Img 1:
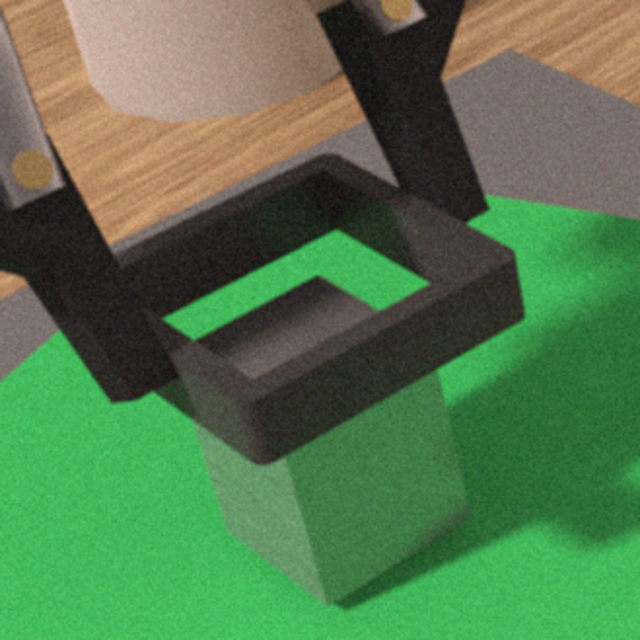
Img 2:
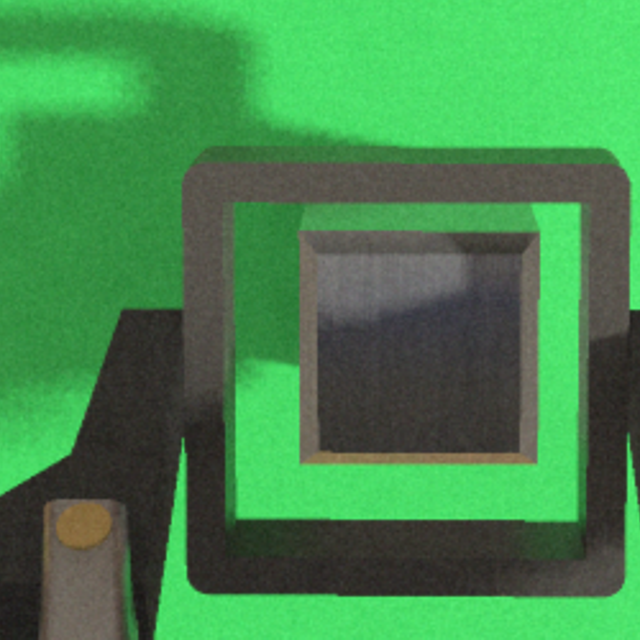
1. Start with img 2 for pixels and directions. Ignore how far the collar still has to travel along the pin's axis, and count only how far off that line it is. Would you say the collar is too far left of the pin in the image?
Yes
